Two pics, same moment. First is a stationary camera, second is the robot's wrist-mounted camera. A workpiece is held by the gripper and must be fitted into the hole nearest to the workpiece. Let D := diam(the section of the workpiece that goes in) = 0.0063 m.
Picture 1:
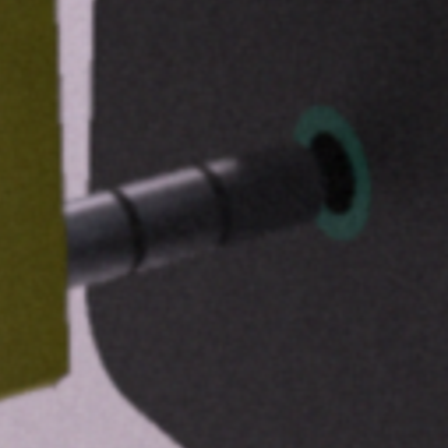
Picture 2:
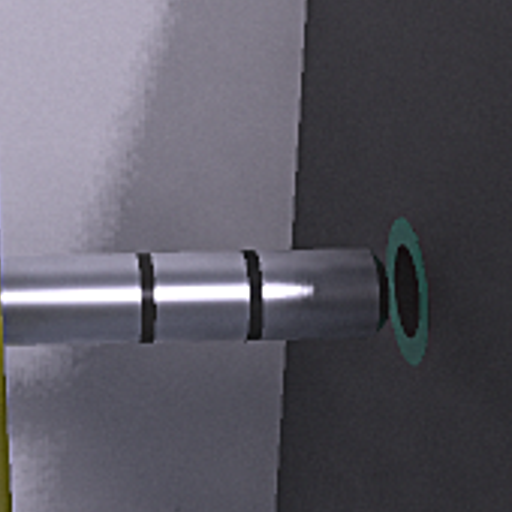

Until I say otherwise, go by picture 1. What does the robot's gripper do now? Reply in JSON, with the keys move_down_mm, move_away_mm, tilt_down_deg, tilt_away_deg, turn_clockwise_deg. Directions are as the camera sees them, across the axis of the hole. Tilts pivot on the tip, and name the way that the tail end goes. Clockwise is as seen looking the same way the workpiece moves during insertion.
{"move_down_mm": 0.0, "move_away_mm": 0.0, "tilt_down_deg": -1, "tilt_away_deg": -2, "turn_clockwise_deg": 0}
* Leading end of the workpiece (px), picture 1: (311, 178)
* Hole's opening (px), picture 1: (331, 172)
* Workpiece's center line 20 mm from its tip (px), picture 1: (82, 241)
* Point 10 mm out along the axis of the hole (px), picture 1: (220, 201)
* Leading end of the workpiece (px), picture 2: (382, 292)
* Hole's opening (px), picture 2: (407, 291)
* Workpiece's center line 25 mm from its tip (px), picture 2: (31, 300)
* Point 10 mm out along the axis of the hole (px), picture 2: (267, 299)
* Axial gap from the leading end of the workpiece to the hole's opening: 1.8 mm
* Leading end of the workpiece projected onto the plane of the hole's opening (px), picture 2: (407, 291)
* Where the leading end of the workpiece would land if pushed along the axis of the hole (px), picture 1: (331, 172)
